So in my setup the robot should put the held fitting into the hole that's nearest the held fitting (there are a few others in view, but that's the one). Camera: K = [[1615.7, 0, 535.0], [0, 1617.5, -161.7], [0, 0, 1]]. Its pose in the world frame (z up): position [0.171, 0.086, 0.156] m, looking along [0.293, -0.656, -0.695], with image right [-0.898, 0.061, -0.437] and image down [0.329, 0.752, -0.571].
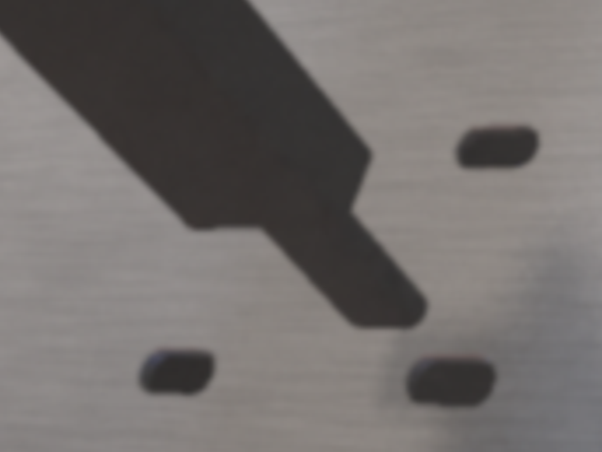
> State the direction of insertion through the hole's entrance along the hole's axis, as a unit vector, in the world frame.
[0.00, 0.00, -1.00]

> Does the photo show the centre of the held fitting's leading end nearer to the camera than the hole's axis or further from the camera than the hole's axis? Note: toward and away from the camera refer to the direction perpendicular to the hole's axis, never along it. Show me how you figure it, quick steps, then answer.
Tip at x=388, y=312, hole at x=449, y=380
Gap along the axis ≈ 10.1 mm
Pushed straight in, it lands at x=446, y=354
Its miss has a component of 16.3 px further from the camera
Scale that way ≈ 9.44 px/mm
Offset = 16.3 / 9.44 = 1.7 mm
=> Further

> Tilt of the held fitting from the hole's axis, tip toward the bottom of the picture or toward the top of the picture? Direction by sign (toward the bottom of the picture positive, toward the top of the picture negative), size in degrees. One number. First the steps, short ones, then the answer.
Tip at x=388, y=312
30 mm back along its center line: x=194, y=95
If it were straight, that would be at x=175, y=155
The difference has a component of 60.3 px toward the top of the picture
At about 14.52 px/mm, that's 60.3 / 14.52 = 4.2 mm
Its tail end leans asin(4.2 / 30) = 8° that way, so its tip points toward the bottom of the picture
=> 8

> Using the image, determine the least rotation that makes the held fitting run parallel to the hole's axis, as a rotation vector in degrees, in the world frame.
[-9, 2, 0]

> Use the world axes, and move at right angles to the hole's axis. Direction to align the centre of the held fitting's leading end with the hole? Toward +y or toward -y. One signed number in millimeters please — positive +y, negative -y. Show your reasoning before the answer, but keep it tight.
Move toward the bottom of the picture ≈ 1.6 mm, along [0.68, 0.74, 0.00]
Move further from the camera ≈ -1.7 mm, along [0.74, -0.68, 0.00]
y: 1.6 × 0.74 + -1.7 × -0.68 = 2.3 mm
=> 2.3

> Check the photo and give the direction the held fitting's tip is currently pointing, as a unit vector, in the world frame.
[0.03, 0.16, -0.99]

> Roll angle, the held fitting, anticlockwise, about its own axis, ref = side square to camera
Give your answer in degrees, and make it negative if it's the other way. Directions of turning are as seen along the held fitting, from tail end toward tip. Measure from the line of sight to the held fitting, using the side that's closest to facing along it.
36

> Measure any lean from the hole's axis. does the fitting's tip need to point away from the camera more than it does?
yes

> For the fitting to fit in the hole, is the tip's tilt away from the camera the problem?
No

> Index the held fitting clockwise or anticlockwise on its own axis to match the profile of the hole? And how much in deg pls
1 degree anticlockwise
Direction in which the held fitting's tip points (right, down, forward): [0.42, 0.69, 0.59]
